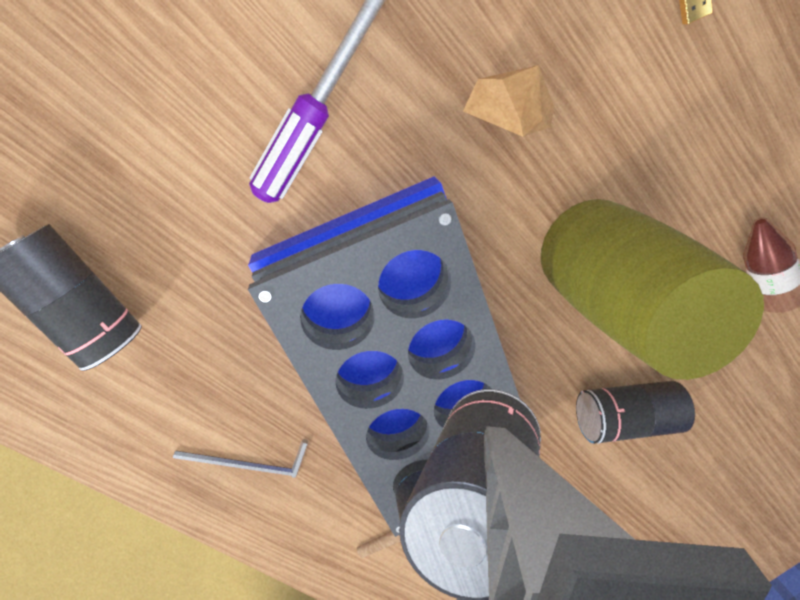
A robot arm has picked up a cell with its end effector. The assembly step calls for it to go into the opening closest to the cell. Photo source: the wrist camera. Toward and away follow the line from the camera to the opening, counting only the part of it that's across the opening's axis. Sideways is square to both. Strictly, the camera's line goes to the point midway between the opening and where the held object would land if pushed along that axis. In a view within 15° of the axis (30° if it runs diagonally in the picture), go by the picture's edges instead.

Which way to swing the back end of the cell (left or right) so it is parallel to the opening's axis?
right
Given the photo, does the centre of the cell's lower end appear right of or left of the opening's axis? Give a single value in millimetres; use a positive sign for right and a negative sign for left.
4.7
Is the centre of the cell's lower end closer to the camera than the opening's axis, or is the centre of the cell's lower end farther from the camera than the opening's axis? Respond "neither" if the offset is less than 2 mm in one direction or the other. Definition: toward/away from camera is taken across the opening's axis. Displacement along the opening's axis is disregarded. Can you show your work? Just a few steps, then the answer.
Leading end at (493, 432), opening at (441, 350)
Gap along the axis ≈ 70.8 mm
Pushed straight in, it lands at (446, 336)
Its miss has a component of 10.7 px closer to the camera
Scale that way ≈ 1.74 px/mm
Offset = 10.7 / 1.74 = 6.1 mm
Answer: closer
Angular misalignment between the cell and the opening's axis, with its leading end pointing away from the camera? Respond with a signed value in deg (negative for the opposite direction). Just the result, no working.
23
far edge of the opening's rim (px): (454, 375)
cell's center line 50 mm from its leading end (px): (470, 516)
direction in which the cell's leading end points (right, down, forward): [0.29, -0.21, 0.93]
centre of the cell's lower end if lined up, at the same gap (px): (486, 449)
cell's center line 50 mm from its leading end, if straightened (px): (552, 553)
